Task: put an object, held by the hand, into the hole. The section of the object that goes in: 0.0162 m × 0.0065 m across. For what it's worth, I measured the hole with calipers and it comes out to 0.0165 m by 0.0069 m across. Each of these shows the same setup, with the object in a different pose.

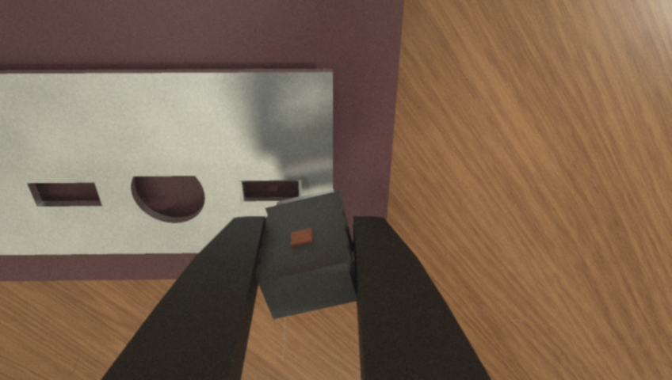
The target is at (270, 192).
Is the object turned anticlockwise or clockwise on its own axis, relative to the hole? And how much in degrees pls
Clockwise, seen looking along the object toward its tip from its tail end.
13.3° anticlockwise

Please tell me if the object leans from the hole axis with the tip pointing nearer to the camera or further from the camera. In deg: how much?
3.5° further

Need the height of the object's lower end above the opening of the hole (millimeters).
6.6

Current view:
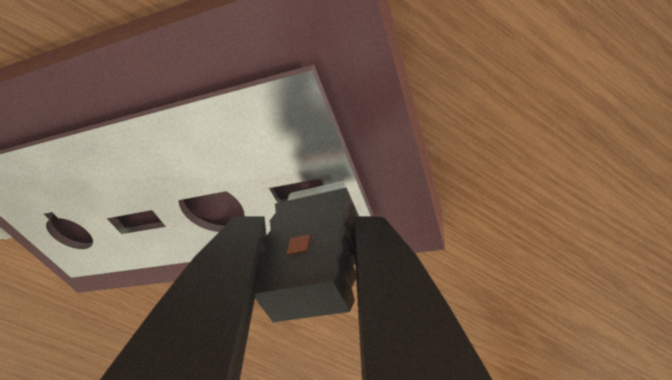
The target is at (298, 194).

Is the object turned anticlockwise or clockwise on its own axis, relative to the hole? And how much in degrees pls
1.4° anticlockwise

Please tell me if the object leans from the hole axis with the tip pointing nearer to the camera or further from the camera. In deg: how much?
3.1° further

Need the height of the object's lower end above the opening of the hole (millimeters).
4.1

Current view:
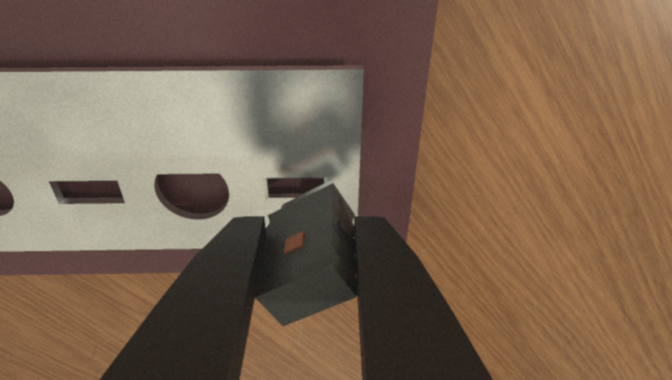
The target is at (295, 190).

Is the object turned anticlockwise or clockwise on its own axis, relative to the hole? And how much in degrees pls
30.2° anticlockwise

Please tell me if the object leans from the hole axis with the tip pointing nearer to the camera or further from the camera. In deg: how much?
1.9° further

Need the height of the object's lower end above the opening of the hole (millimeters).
5.3
